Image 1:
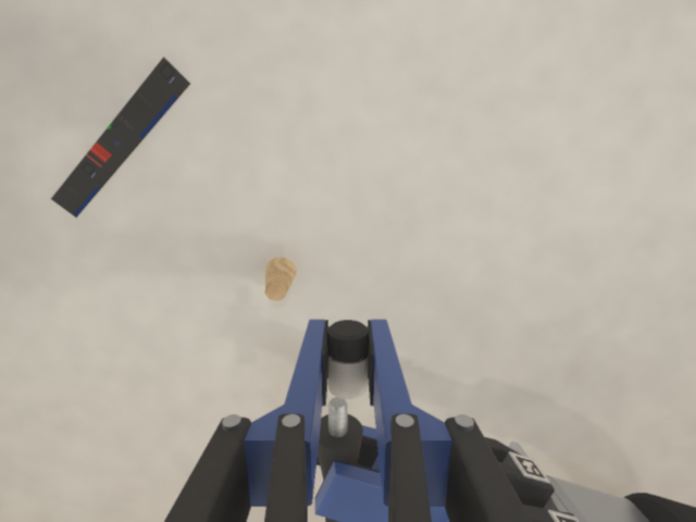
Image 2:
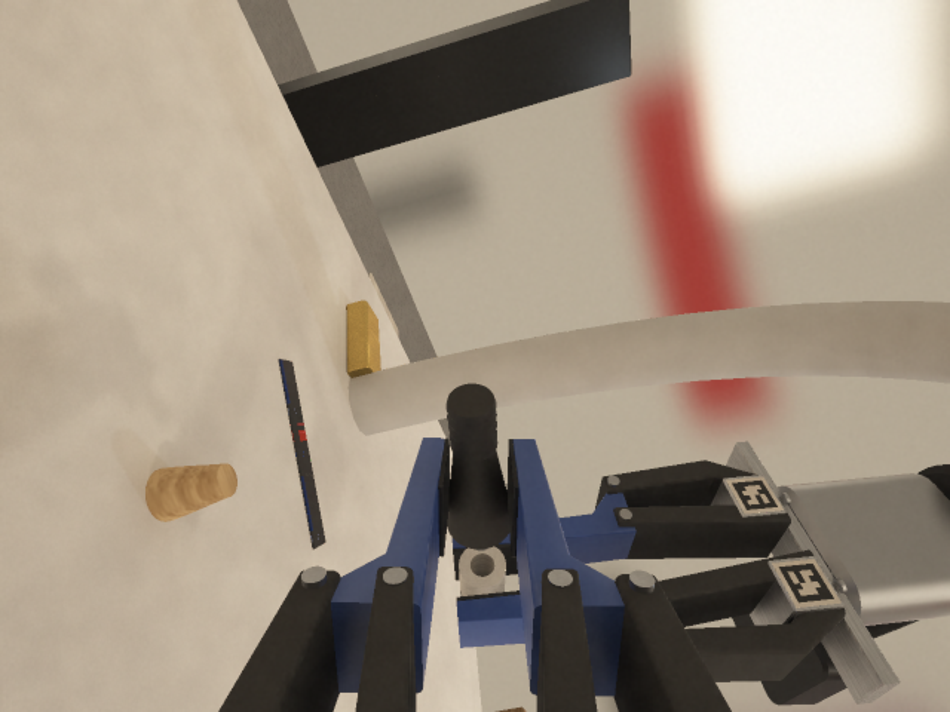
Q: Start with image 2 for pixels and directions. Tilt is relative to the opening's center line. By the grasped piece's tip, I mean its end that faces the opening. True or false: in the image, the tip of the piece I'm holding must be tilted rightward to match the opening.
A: False
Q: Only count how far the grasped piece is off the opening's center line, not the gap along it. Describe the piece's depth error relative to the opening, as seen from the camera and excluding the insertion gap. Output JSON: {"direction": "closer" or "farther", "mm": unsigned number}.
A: {"direction": "farther", "mm": 4.2}
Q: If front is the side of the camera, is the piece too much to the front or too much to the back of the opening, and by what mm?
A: Too much to the back, 4.2 mm.
